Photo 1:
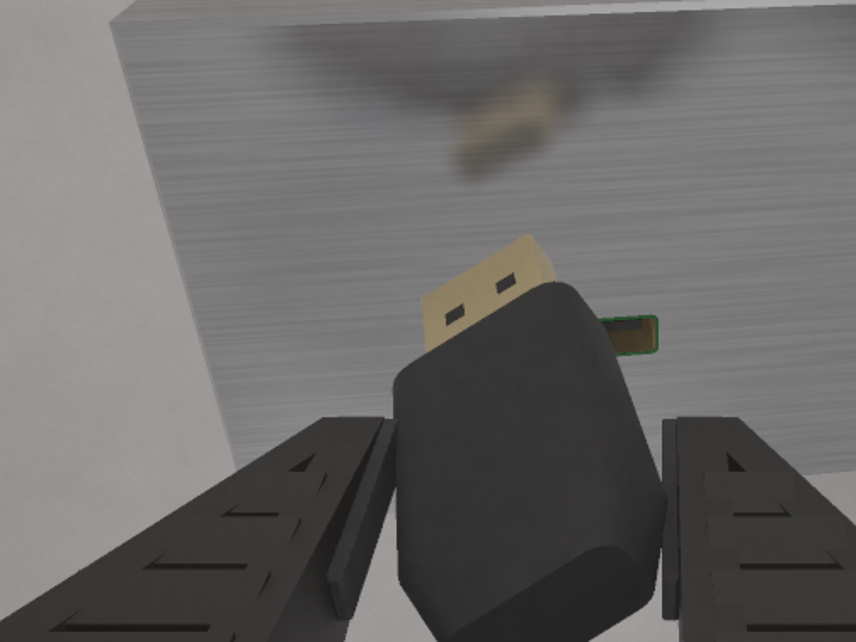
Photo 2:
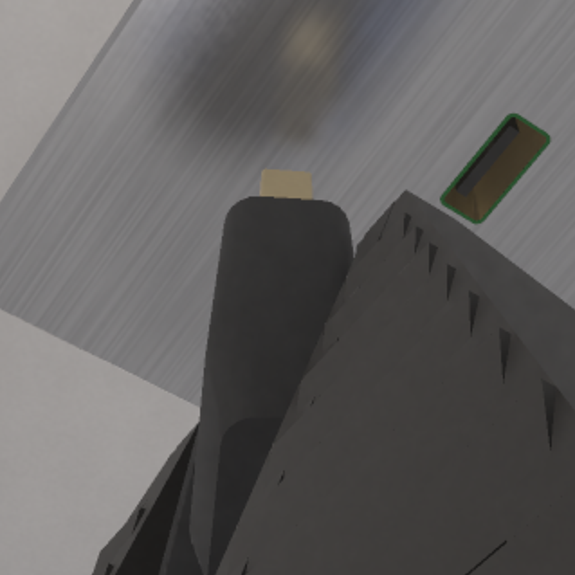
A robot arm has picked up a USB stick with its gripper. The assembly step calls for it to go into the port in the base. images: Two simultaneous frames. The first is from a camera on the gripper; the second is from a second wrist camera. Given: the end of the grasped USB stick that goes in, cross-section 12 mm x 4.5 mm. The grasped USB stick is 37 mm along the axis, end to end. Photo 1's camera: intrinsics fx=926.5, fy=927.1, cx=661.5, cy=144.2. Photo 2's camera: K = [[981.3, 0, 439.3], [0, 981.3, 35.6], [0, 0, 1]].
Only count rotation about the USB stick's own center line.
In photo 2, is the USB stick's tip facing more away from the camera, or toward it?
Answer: away
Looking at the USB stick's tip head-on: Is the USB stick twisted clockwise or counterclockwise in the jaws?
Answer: clockwise
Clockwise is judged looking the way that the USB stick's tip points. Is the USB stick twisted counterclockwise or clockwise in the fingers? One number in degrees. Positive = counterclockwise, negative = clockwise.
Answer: +28
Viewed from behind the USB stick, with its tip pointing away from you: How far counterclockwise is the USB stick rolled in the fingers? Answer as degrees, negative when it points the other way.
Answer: +28
